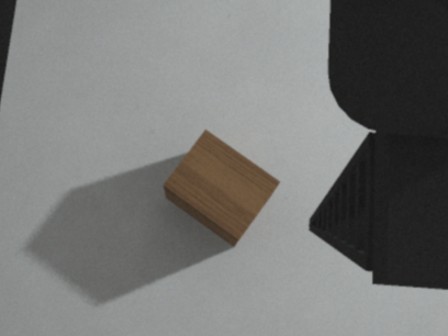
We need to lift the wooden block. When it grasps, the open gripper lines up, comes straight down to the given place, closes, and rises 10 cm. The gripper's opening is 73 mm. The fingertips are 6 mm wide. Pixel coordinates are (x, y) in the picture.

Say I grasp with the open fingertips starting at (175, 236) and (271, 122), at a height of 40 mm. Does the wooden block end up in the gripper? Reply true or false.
false
